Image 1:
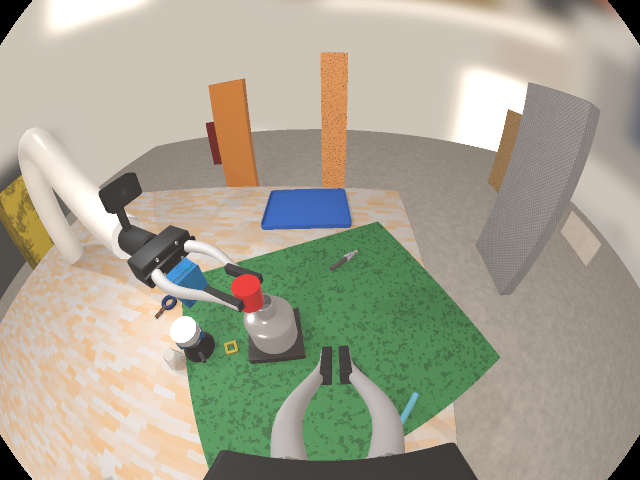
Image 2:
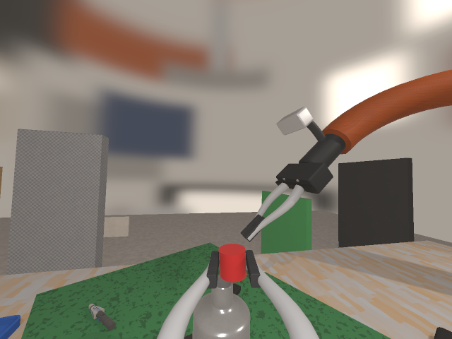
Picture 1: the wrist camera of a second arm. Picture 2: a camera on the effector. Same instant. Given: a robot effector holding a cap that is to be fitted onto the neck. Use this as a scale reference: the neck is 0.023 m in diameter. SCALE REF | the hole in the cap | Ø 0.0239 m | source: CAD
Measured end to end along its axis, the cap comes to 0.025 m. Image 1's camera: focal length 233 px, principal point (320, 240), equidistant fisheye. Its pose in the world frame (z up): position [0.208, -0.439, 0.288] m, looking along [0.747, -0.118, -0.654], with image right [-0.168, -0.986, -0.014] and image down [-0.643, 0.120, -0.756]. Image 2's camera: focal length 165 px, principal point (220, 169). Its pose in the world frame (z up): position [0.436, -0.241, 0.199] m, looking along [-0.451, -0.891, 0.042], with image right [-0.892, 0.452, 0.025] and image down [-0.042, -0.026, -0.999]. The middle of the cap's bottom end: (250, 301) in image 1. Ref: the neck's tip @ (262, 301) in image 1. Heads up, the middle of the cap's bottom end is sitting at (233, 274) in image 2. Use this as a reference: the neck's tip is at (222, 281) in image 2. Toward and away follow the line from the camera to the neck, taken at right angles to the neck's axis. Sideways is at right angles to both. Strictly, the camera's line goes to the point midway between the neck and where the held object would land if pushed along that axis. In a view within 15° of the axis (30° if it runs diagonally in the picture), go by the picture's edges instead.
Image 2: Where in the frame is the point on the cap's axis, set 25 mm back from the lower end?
(231, 249)
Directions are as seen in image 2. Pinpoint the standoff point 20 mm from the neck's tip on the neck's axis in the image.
(222, 262)
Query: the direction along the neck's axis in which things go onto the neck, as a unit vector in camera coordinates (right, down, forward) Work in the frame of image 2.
[-0.03, 1.00, -0.04]
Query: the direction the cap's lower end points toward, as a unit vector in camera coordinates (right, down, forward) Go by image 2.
[0.05, 1.00, -0.04]
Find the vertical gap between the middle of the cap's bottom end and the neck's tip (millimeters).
11.4 mm
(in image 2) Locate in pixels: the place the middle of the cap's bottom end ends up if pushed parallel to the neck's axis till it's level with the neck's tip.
(232, 285)
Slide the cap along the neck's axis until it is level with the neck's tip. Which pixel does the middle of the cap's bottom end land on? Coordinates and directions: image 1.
(253, 308)
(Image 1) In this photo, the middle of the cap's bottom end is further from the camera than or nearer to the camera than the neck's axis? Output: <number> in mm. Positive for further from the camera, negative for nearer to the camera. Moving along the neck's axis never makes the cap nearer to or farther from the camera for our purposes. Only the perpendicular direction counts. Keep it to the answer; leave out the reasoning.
-3.6
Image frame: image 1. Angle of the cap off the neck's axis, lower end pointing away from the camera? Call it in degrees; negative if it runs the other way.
-3
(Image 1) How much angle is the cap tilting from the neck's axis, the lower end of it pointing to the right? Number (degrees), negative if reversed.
-3
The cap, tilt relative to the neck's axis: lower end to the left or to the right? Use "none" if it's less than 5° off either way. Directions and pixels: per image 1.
none
